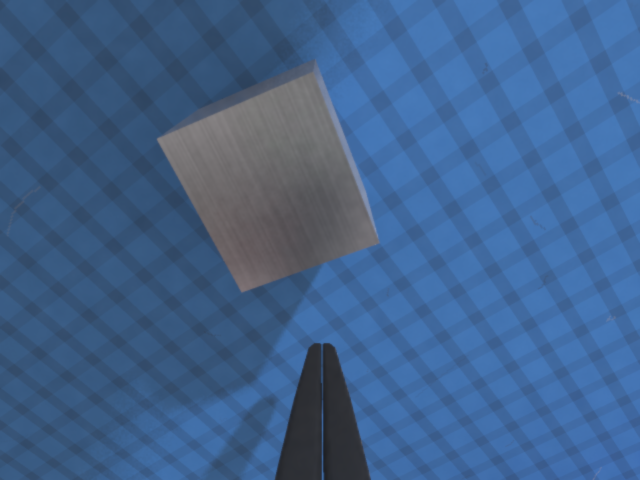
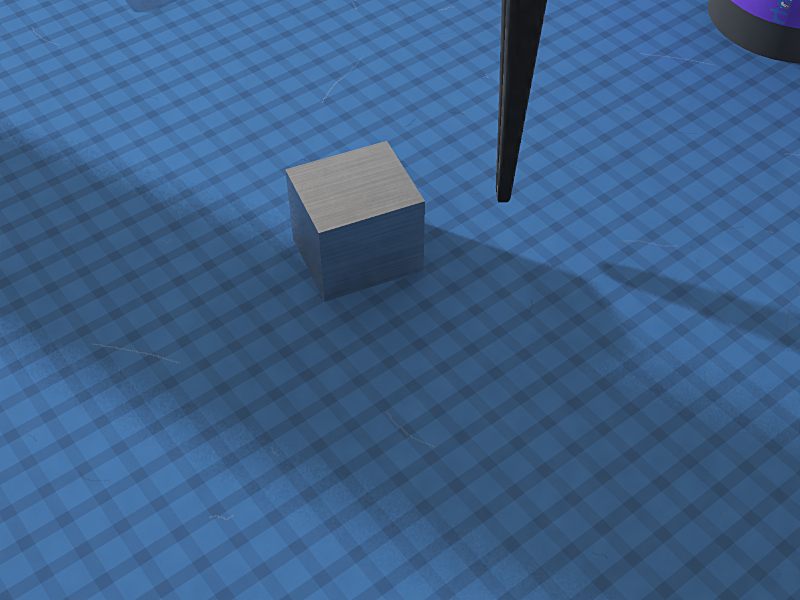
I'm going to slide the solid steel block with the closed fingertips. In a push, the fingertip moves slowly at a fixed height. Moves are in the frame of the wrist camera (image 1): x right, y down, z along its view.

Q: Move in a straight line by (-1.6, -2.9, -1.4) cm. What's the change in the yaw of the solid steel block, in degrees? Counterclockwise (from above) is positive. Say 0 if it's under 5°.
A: -20

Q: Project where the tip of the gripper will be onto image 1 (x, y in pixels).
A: (246, 227)

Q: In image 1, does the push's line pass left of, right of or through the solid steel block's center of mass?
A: Left of it
